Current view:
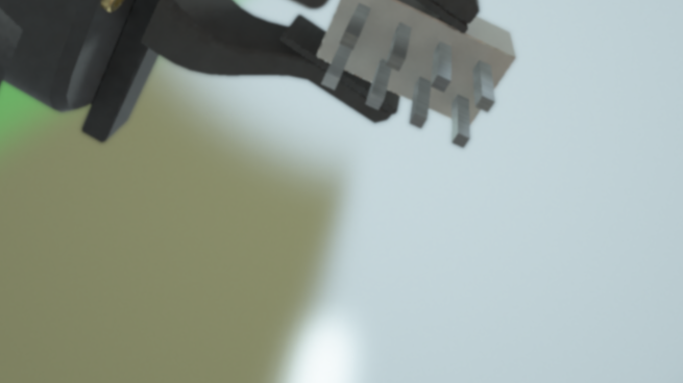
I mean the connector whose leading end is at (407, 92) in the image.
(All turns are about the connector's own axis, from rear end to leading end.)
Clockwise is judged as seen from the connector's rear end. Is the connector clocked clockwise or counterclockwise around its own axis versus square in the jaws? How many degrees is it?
Clockwise, 10°
